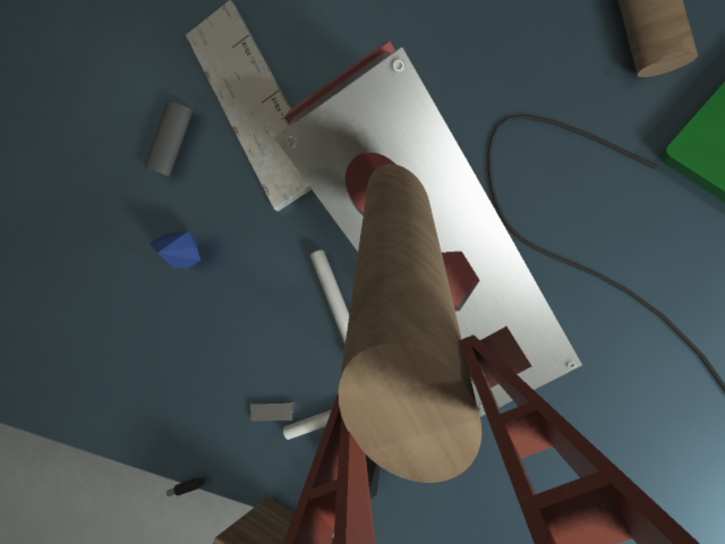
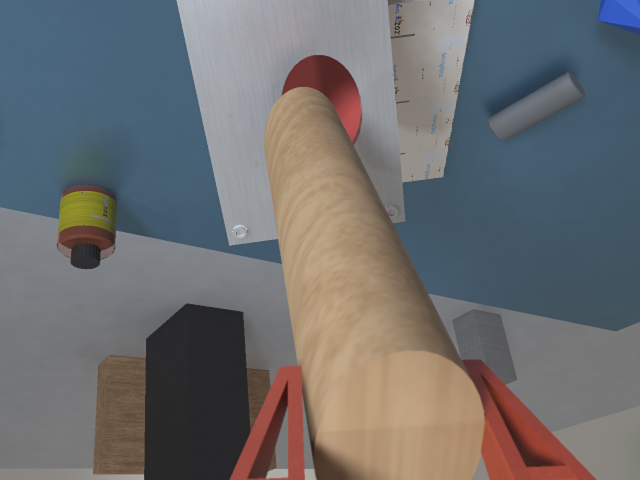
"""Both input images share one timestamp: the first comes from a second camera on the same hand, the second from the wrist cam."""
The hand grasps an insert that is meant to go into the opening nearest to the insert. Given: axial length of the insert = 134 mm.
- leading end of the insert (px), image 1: (399, 203)
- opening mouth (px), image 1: (378, 190)
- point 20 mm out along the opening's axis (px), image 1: (381, 202)
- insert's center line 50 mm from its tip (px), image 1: (401, 249)
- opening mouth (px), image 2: (321, 111)
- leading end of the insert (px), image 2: (303, 143)
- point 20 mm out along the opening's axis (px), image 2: (324, 126)
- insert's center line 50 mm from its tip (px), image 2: (324, 209)
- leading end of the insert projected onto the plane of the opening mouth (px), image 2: (301, 114)
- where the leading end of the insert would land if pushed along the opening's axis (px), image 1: (391, 181)
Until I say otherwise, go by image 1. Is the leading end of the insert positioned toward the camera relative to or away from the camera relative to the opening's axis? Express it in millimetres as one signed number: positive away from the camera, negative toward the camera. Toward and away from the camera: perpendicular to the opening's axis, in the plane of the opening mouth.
-2.2
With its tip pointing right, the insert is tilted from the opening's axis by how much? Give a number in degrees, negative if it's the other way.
5
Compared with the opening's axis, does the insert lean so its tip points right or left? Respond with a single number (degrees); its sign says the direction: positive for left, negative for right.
-5
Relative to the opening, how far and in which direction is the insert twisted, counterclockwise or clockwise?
It's twisted 7° clockwise.
